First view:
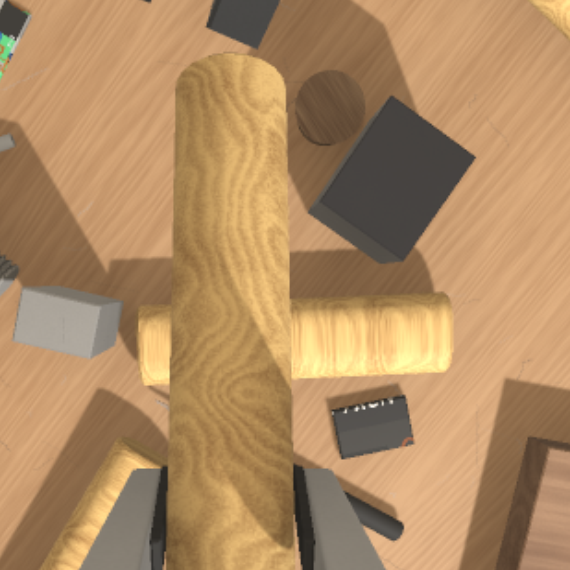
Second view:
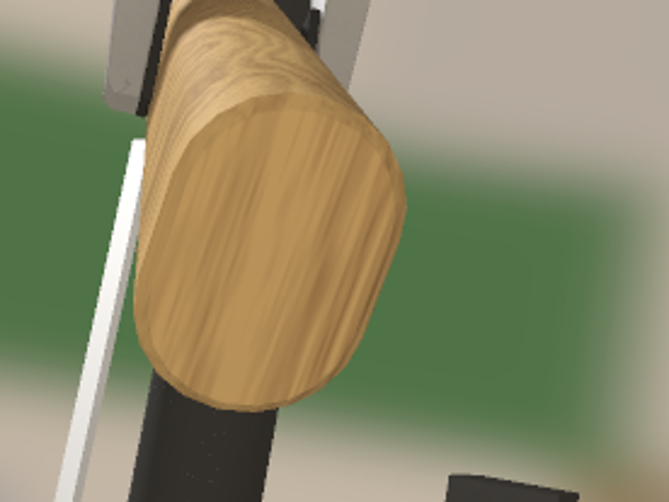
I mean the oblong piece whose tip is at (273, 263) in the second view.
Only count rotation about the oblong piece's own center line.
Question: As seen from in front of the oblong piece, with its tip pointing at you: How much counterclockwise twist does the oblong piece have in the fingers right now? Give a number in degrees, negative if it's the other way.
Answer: -5

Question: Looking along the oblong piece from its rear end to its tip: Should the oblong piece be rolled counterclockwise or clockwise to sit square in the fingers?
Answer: Clockwise

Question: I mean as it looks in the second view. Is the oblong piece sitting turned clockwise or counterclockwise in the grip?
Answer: Clockwise

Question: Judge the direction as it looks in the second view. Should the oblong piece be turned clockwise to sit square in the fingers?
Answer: No
